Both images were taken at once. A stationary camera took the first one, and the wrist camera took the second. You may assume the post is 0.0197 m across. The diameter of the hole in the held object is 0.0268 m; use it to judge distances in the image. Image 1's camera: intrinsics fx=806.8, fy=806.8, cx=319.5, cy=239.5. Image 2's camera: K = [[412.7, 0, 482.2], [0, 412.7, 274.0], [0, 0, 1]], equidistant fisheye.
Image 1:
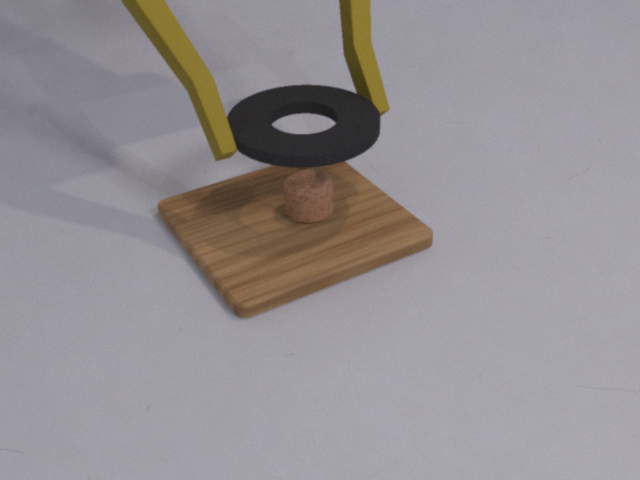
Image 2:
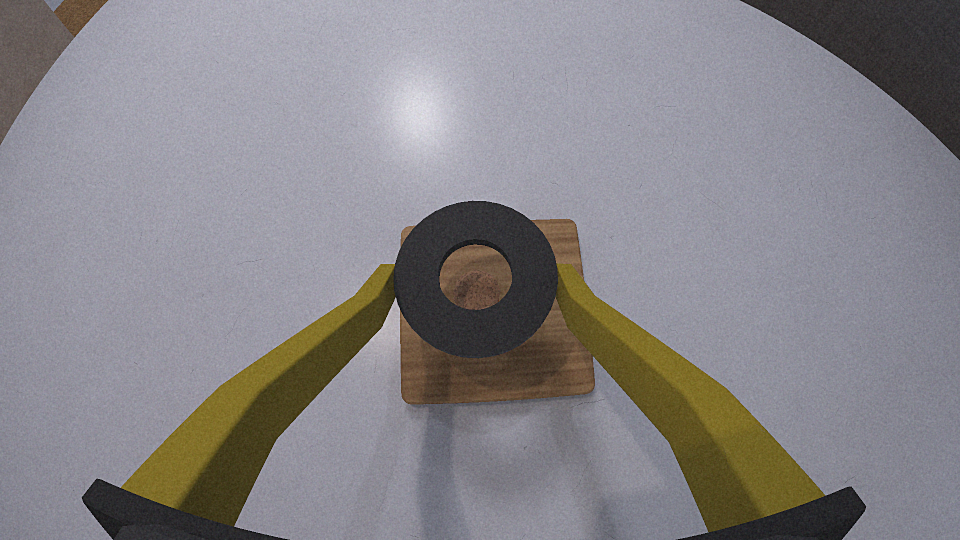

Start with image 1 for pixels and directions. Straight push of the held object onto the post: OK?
Yes. It's lined up and straight, so push it straight on.
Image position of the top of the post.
(307, 179)
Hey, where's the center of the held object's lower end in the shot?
(303, 129)
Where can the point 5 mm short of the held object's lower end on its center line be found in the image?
(303, 117)
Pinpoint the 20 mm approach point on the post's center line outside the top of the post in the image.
(305, 134)
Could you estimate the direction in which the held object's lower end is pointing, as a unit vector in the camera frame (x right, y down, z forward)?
[0.01, 0.81, 0.58]
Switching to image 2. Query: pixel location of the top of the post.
(476, 291)
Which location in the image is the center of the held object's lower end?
(475, 278)
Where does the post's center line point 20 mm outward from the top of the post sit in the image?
(475, 276)
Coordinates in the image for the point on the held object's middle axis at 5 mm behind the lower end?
(475, 273)
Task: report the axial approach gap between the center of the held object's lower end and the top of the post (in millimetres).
21.9
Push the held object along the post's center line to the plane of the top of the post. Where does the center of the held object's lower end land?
(476, 293)
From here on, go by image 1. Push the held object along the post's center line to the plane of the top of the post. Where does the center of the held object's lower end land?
(306, 178)
